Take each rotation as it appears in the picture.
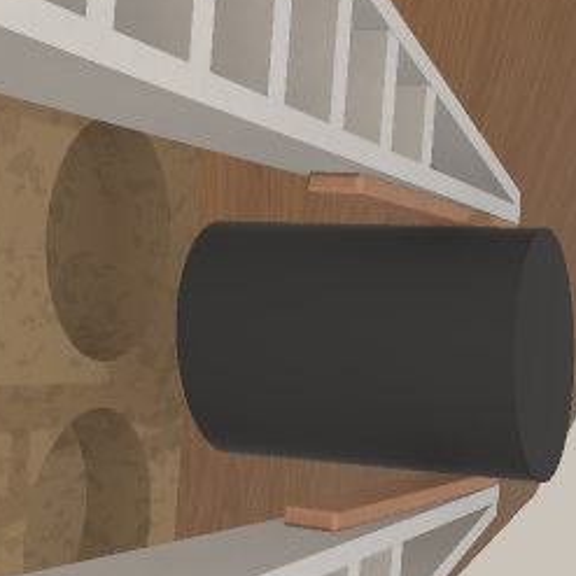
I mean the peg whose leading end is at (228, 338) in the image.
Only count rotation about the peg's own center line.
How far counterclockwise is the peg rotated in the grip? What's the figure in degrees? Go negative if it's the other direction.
14
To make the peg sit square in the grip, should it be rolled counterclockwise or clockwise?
Clockwise
